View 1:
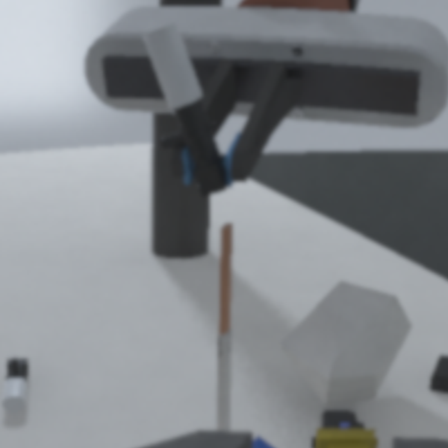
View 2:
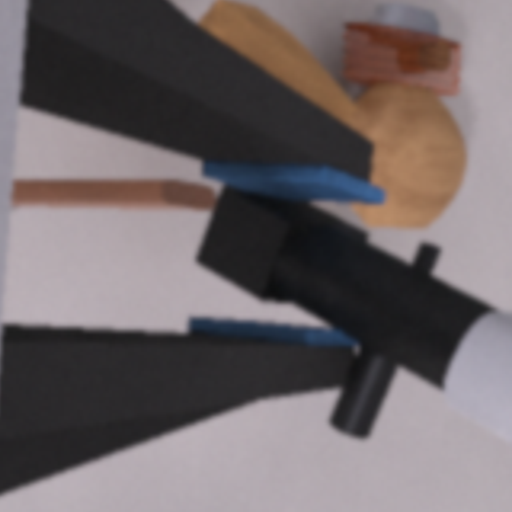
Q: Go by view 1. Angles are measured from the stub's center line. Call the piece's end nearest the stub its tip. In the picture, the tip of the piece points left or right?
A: right
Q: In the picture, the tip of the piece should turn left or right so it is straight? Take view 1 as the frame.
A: left
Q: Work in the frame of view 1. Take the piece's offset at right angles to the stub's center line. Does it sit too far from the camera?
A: Yes.
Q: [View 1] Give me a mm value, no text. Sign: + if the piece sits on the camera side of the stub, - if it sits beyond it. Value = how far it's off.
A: -3.1
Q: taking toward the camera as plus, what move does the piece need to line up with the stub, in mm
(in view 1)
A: +3.1 mm
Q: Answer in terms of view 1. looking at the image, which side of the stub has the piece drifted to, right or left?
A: left
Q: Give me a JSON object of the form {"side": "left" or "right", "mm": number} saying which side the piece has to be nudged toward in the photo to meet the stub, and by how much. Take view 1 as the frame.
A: {"side": "right", "mm": 3.2}
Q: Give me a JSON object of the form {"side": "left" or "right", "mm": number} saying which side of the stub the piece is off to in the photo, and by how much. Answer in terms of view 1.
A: {"side": "left", "mm": 3.2}
